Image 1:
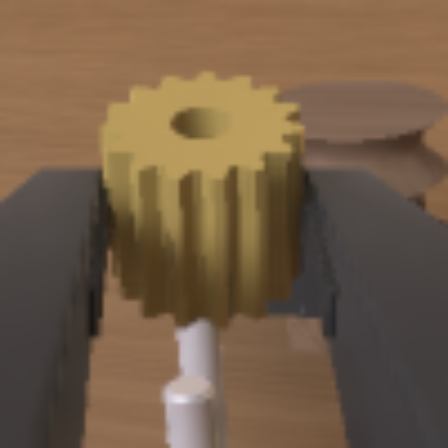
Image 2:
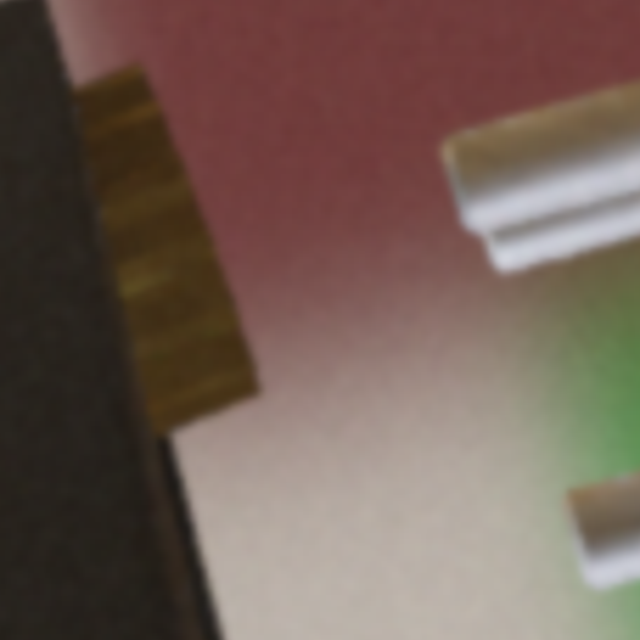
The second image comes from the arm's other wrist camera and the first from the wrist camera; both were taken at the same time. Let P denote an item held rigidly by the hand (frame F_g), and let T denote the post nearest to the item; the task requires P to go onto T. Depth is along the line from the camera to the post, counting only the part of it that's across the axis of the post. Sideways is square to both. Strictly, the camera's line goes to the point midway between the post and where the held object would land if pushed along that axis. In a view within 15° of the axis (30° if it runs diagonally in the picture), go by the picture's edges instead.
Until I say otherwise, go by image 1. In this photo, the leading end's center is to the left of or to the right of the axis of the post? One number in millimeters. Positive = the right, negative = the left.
3.2
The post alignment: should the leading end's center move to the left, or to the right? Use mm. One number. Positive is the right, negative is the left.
-3.2
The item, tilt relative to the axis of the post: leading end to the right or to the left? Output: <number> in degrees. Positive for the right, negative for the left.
-2
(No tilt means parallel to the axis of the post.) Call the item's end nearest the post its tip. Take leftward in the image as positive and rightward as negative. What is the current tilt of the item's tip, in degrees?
2°
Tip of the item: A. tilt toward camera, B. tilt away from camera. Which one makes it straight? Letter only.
A
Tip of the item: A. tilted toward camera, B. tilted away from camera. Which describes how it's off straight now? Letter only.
B
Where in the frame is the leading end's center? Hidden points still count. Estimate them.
[207, 268]
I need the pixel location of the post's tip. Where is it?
[188, 385]
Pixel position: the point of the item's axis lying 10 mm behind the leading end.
[204, 195]
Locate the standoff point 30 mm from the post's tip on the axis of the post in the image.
[167, 148]
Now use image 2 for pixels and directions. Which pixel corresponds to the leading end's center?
[198, 224]
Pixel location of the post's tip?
[453, 187]
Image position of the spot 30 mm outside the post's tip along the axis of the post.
[2, 316]
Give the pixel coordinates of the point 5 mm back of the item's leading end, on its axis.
[124, 254]
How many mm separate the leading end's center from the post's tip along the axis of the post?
15.8 mm
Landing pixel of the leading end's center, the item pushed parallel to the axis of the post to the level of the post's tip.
[441, 154]
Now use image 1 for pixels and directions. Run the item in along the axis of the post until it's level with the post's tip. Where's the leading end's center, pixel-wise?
[216, 387]
